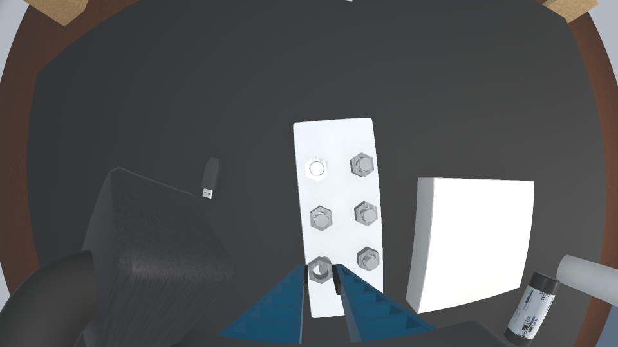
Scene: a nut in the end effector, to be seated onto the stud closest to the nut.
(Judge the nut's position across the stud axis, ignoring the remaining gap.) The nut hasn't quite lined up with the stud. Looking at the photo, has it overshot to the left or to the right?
It has overshot to the left.
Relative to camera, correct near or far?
Far
